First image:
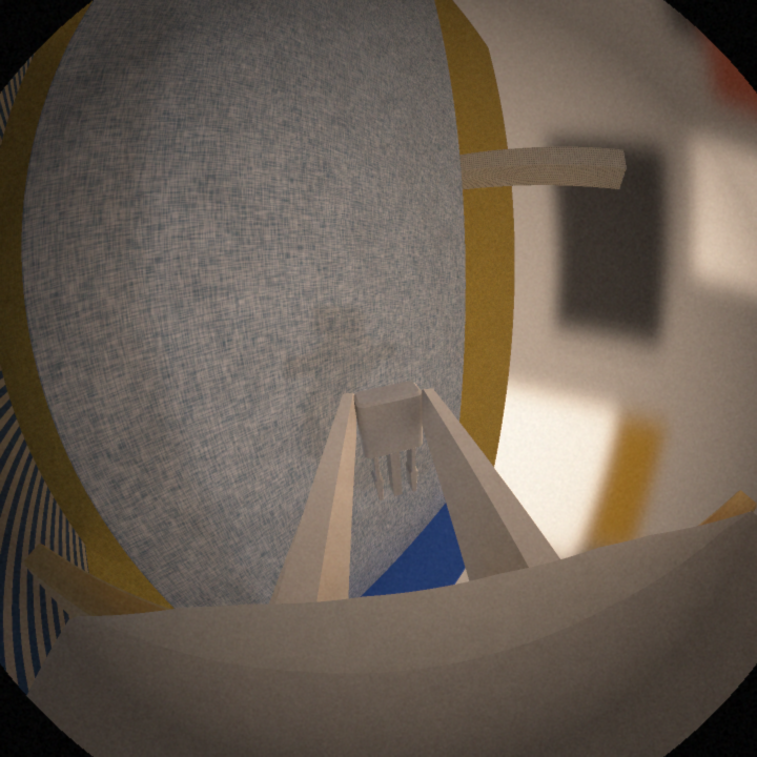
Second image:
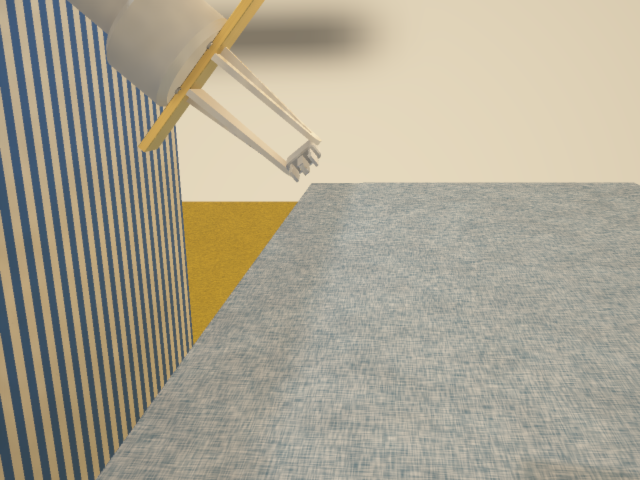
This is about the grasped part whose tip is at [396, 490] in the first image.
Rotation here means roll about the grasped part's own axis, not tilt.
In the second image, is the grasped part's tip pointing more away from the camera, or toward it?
Toward
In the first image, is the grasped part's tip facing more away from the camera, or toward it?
Away
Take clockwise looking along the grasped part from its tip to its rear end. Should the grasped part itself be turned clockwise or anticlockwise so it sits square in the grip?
Anticlockwise
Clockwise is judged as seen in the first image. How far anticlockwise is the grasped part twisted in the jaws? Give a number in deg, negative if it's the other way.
+12.1
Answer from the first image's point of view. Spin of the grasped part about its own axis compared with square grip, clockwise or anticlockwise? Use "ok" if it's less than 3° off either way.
Anticlockwise
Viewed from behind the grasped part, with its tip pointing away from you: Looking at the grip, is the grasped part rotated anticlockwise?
Yes
